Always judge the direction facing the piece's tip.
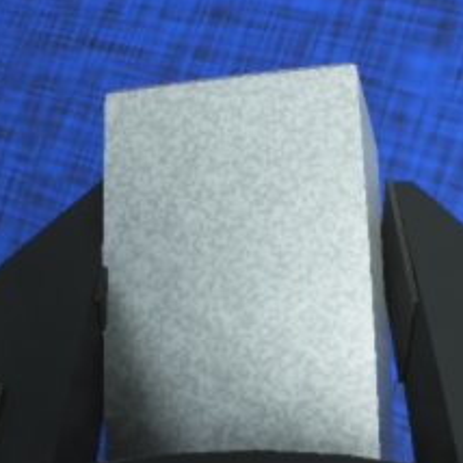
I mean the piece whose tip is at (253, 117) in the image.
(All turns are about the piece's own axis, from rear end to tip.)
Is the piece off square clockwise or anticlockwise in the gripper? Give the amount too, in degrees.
clockwise, 12 deg
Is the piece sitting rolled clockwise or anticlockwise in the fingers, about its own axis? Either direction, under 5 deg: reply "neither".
clockwise
